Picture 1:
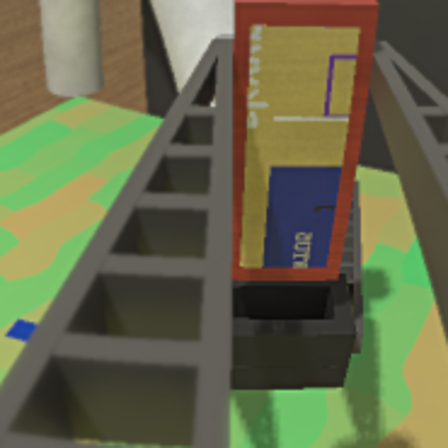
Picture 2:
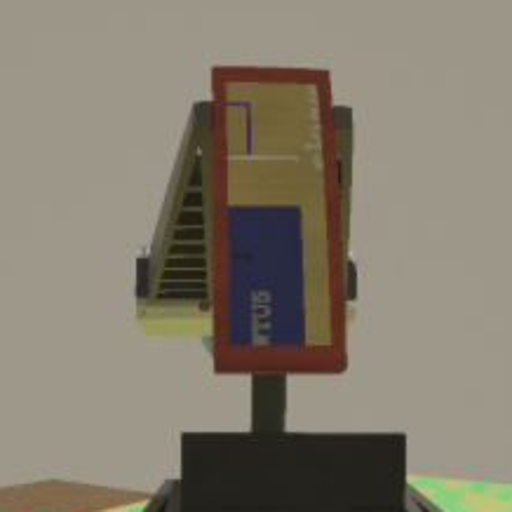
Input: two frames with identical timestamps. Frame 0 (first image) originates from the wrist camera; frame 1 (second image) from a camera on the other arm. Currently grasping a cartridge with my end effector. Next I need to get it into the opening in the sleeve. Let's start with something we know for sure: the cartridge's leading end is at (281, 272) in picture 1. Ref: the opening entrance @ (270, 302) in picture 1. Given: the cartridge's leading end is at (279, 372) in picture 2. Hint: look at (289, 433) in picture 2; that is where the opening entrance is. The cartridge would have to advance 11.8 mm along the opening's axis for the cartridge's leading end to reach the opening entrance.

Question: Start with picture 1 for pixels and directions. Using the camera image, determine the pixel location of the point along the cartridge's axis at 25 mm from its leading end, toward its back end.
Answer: (289, 190)

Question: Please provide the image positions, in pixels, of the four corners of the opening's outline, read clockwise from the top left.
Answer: (208, 285), (330, 285), (335, 318), (206, 318)

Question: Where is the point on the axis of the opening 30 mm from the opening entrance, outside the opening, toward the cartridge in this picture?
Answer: (278, 211)

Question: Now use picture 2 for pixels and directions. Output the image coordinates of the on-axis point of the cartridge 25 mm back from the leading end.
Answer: (276, 250)

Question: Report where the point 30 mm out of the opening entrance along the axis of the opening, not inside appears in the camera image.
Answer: (287, 281)

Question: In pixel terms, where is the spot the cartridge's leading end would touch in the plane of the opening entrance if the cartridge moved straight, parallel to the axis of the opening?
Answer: (279, 433)

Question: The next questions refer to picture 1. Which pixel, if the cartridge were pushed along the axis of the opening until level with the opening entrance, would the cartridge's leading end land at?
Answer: (277, 306)

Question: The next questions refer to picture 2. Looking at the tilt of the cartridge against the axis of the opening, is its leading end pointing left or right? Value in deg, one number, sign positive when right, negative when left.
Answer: 0

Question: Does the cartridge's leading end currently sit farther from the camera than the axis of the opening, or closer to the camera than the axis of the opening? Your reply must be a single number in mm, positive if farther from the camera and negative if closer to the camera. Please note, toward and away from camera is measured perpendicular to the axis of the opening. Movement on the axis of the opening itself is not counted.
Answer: +1.0

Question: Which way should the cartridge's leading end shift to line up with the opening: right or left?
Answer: right

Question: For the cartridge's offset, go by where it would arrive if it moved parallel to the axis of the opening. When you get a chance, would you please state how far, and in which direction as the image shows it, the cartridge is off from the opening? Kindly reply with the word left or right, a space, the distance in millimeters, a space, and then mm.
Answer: left 1.8 mm
